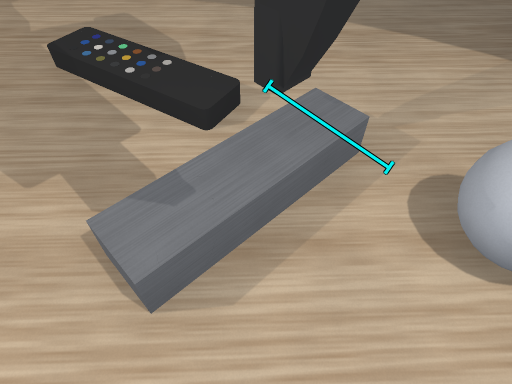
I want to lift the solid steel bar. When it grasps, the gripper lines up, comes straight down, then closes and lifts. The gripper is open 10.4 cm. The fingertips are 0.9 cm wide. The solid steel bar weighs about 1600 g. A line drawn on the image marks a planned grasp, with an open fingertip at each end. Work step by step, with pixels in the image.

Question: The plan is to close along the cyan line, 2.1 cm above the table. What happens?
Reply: Open fingertips: (268, 86) and (389, 167)
Way in: clear.
The fingers overlap it by 0.8 cm from their tips.
Width at the pads: 4.3 cm
Once gripped, the pads press on it about 5° from head-on.
Weight: about 1600 g
Center of mass: (248, 180), 6.3 cm horizontally from the middle of where it's gripped
That's more twist than the pads can resist.
Answer: It swings in the fingers, since they grip too far from its center of mass.
